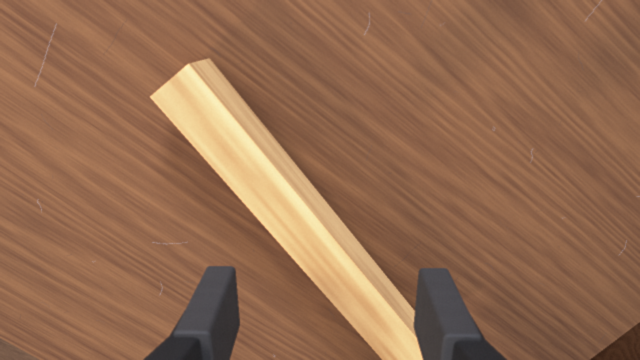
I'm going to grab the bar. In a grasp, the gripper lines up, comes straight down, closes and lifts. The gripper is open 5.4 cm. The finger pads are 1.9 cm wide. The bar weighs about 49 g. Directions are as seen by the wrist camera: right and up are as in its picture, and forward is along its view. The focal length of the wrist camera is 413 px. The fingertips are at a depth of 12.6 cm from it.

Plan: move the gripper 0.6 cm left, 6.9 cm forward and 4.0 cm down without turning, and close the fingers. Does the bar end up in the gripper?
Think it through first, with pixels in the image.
Open fingertips: (253, 341) and (368, 342)
Their height above the table: 1.7 cm
Way in: a finger hits the bar at (389, 339).
Answer: No

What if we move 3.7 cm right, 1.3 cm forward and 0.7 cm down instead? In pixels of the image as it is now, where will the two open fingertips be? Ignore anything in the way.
(354, 307) and (515, 309)
